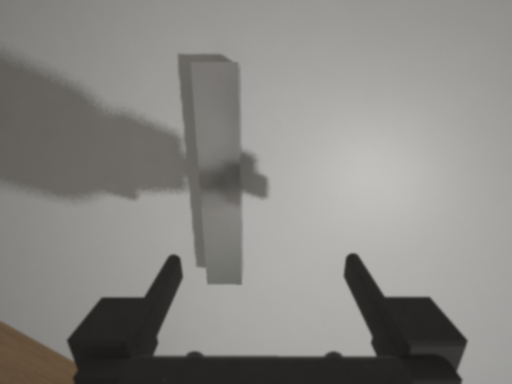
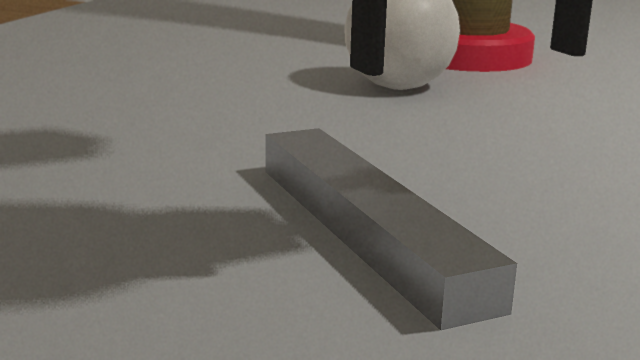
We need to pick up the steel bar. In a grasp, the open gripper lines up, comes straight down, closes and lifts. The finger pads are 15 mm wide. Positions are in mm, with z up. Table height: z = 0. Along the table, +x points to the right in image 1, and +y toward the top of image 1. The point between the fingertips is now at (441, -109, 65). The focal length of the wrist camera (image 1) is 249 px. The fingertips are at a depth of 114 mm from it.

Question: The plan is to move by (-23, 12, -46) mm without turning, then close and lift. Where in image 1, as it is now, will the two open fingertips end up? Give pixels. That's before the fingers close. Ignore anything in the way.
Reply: (165, 204) and (285, 203)

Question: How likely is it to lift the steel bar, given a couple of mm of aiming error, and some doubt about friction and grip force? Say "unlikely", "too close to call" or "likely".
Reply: unlikely

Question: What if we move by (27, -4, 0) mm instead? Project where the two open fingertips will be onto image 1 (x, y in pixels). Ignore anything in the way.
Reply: (240, 274) and (401, 273)

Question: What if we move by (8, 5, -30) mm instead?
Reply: (210, 227) and (341, 225)

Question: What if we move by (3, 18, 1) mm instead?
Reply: (184, 234) and (356, 233)

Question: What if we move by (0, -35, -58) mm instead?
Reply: (210, 257) and (312, 257)

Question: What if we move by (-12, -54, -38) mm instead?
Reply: (188, 299) and (298, 299)

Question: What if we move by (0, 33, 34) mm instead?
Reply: (135, 244) and (396, 242)

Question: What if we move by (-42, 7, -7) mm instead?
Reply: (98, 246) and (252, 244)
